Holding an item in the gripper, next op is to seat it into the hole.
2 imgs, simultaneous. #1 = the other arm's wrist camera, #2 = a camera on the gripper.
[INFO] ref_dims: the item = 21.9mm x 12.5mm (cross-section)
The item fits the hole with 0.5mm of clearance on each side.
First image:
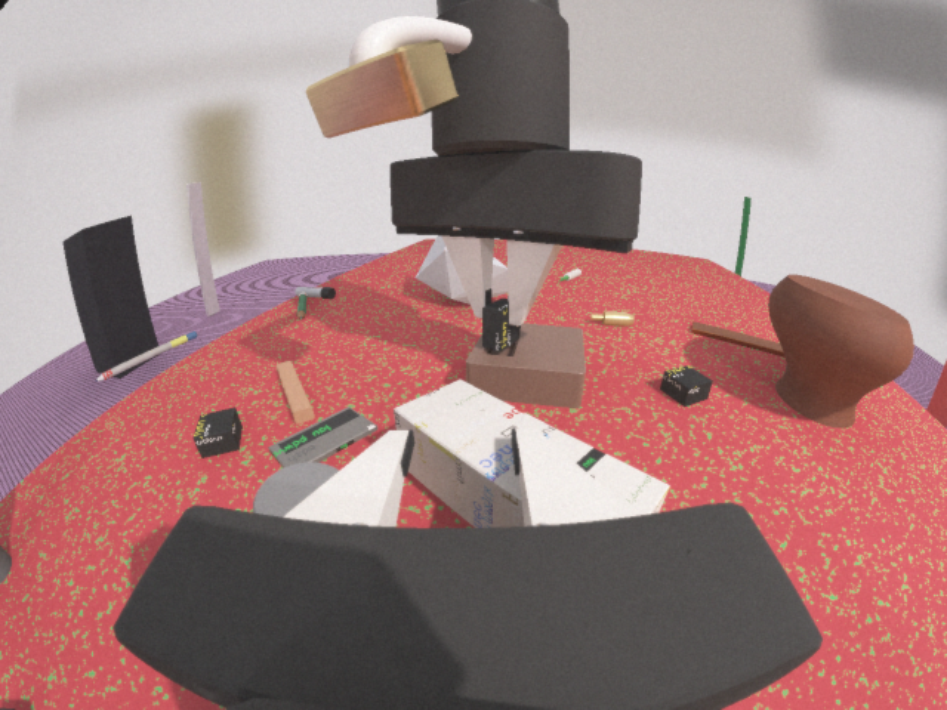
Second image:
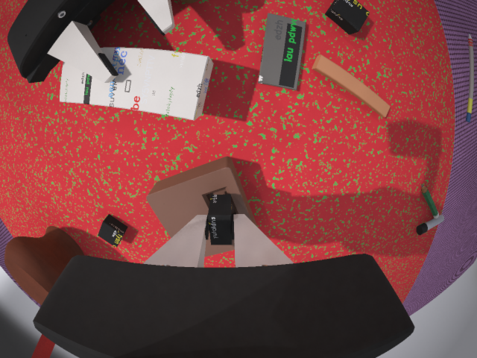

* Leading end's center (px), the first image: (501, 343)
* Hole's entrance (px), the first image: (501, 345)
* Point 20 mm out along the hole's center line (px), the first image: (502, 312)
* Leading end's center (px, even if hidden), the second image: (221, 208)
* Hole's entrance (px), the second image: (221, 207)
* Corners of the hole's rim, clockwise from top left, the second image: (205, 196), (225, 189), (237, 217), (218, 222)
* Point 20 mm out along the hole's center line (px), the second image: (220, 226)
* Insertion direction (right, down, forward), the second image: [-0.02, -0.43, 0.90]
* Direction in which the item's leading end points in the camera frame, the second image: [-0.02, -0.43, 0.90]
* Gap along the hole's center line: 1.6 mm
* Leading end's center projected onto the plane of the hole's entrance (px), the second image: (221, 207)
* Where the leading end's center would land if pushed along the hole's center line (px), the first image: (501, 345)
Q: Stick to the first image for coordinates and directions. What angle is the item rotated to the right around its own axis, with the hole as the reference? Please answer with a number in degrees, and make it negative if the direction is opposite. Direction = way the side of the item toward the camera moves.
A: -19
